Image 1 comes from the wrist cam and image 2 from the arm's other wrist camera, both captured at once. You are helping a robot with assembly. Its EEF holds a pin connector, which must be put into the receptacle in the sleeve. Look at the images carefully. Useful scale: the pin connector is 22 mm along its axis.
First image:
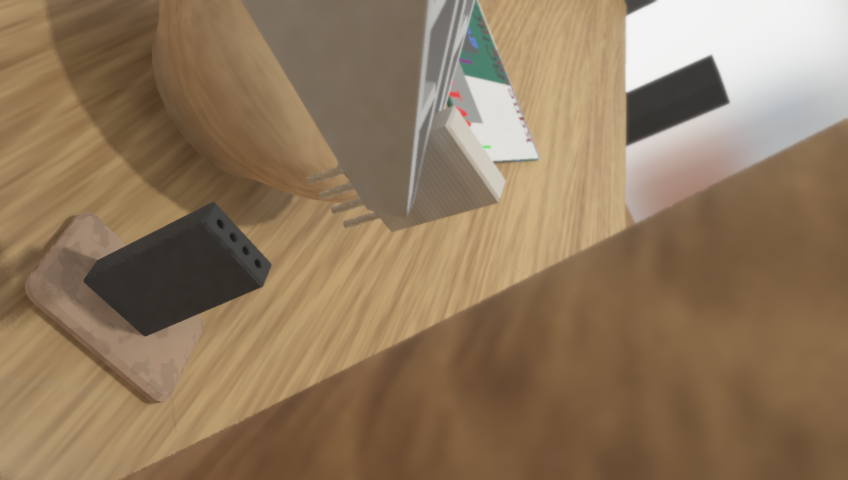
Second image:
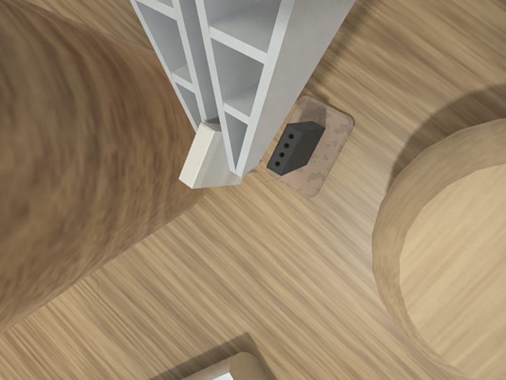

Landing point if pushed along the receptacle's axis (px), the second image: [283, 150]
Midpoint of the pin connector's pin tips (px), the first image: [327, 203]
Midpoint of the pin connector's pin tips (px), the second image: [262, 156]
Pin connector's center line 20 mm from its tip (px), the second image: [203, 155]
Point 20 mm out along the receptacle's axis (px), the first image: [362, 187]
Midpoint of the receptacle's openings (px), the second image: [284, 150]
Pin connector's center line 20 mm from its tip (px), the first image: [461, 160]
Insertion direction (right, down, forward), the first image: [-0.84, 0.34, 0.42]
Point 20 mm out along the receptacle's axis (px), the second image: [253, 158]
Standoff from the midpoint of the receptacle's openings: 14.7 mm
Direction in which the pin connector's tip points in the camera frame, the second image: [0.55, -0.06, 0.83]
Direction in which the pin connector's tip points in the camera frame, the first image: [-0.80, 0.21, 0.57]

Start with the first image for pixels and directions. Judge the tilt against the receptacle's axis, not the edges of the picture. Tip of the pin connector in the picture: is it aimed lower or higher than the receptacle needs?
higher

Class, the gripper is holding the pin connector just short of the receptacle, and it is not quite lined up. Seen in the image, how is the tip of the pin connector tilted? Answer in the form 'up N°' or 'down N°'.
up 5°

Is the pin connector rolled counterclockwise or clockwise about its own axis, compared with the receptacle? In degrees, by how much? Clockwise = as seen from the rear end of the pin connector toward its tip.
Counterclockwise, 2°
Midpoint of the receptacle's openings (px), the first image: [240, 243]
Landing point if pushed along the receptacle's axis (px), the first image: [239, 244]

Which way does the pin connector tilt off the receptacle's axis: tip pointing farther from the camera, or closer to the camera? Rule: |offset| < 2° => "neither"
Farther

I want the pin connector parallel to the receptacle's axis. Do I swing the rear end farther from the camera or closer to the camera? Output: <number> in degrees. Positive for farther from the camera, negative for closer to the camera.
11
